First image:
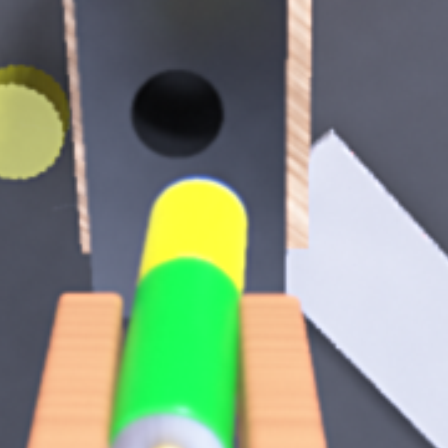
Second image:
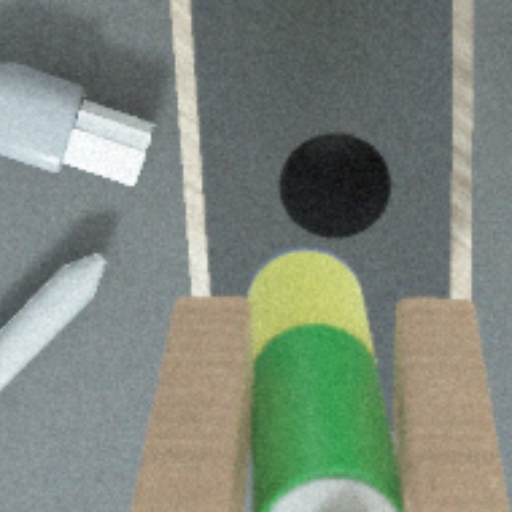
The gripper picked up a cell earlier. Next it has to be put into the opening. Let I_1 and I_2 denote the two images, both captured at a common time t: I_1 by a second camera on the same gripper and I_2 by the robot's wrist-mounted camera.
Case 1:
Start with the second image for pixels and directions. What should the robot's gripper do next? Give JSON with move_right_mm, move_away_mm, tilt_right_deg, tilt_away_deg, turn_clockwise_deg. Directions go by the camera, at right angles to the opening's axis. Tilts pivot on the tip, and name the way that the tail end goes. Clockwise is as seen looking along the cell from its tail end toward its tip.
{"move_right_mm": 3.2, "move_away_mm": 1.1, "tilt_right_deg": -3, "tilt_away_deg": 3, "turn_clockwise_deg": 0}
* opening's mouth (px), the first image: (177, 114)
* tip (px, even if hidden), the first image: (199, 218)
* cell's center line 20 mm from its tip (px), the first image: (187, 310)
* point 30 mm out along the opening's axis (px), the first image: (170, 202)
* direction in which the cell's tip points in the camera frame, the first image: [0.07, -0.50, 0.86]
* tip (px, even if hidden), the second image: (304, 299)
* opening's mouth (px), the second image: (335, 186)
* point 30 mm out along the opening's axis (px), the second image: (339, 300)
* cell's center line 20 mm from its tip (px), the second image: (315, 390)
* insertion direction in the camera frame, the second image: [-0.01, -0.42, 0.91]
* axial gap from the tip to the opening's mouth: 31.9 mm
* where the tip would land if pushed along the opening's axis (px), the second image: (305, 177)
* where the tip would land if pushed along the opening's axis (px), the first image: (201, 122)
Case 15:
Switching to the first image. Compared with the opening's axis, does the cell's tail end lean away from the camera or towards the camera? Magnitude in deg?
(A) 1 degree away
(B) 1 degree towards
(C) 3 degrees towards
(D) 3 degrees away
D
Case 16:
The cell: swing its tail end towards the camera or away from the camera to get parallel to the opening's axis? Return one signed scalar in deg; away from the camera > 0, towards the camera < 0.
-3
